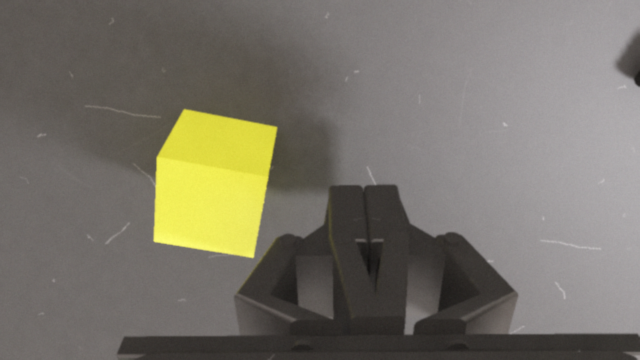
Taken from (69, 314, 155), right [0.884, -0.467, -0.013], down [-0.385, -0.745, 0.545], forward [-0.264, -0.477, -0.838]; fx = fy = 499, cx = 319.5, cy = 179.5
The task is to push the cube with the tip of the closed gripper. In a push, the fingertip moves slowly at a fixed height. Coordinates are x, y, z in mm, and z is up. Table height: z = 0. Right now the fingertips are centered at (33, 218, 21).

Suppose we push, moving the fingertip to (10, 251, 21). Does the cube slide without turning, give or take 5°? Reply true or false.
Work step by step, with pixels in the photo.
The push goes from (362, 217) to (252, 169).
In the photo, it goes mostly left.
The center of mass is at (217, 181). Projected to the push's height, it's at (215, 190).
The push's line passes above the center of mass.
Pushing left, above the center of mass, turns it counterclockwise.
Answer: false

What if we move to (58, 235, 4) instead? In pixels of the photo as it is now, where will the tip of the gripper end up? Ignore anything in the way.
(403, 121)
